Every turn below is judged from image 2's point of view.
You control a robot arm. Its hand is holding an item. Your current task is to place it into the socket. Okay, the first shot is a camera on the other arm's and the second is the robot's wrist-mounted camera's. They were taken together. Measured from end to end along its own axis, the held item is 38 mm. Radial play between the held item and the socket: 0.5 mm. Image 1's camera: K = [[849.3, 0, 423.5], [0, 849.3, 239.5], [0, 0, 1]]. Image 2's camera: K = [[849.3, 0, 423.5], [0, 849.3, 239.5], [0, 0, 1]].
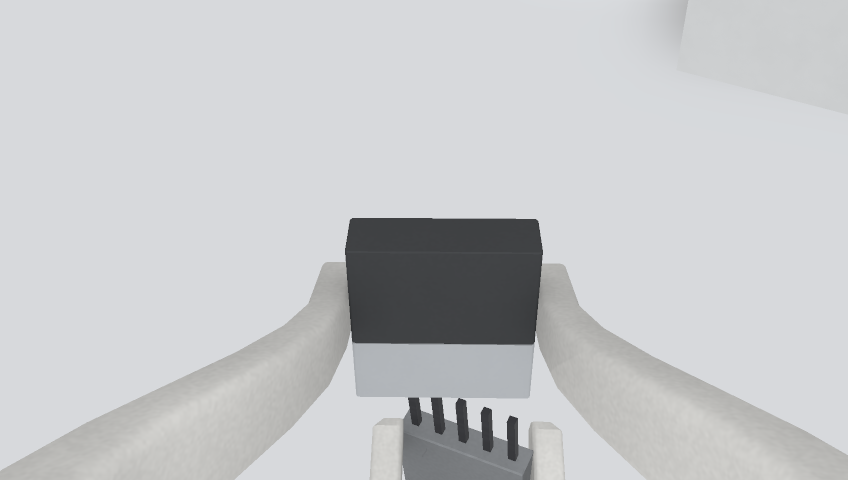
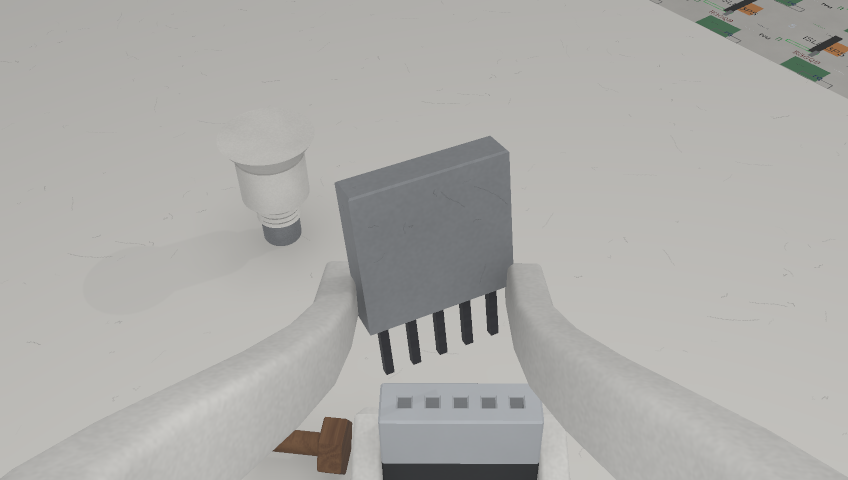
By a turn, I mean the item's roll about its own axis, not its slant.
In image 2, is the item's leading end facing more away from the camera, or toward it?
away
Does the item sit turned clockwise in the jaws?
no
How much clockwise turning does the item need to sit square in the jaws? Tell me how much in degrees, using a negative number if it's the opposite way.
25
